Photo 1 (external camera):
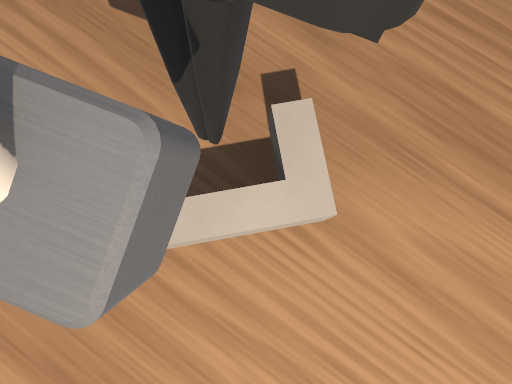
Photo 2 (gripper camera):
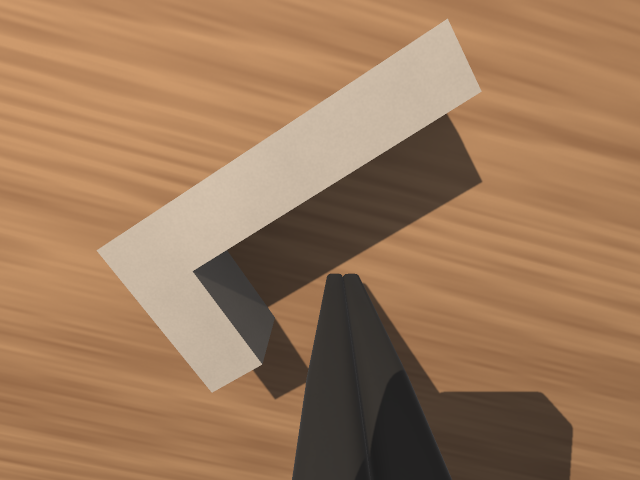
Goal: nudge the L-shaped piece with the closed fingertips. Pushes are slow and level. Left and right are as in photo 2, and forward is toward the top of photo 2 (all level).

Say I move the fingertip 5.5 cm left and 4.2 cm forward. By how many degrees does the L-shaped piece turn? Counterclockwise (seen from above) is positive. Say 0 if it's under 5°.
-25

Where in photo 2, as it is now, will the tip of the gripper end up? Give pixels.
(188, 167)

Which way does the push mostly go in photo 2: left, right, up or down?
left

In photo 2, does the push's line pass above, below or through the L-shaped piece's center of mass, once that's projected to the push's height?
Below it
